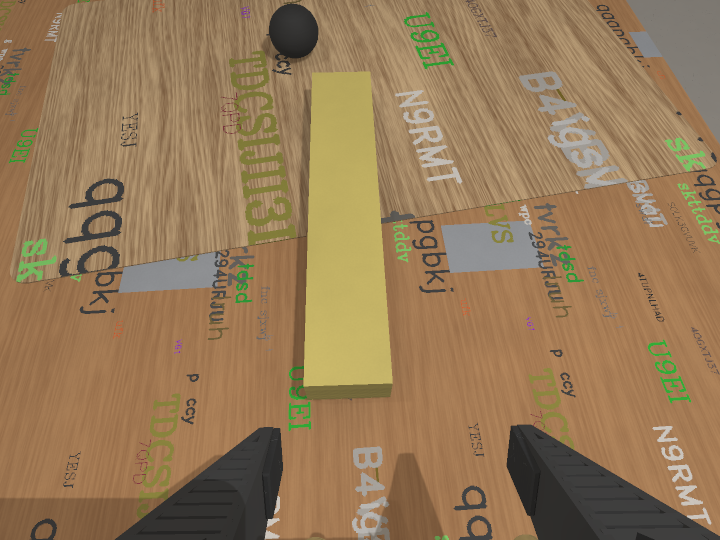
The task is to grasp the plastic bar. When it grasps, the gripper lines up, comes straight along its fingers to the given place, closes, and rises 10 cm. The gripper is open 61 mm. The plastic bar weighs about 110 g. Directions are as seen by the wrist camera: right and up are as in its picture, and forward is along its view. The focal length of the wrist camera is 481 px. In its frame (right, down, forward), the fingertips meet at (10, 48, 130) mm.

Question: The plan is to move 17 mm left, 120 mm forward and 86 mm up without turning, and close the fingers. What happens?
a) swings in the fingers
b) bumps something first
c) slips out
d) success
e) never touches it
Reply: d

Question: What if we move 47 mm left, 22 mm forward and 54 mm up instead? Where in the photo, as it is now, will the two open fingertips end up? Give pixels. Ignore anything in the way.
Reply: (143, 252) and (337, 250)

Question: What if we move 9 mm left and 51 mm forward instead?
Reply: (279, 397) and (441, 396)

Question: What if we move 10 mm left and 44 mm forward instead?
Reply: (273, 402) and (441, 400)
